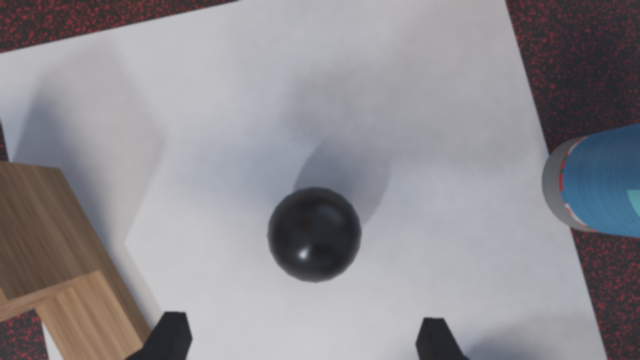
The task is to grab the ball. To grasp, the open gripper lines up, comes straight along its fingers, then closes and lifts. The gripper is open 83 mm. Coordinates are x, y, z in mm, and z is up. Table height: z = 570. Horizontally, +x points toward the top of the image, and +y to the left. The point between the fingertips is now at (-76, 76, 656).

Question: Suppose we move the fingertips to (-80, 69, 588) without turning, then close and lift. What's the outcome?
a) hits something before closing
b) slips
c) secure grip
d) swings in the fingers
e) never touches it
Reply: b
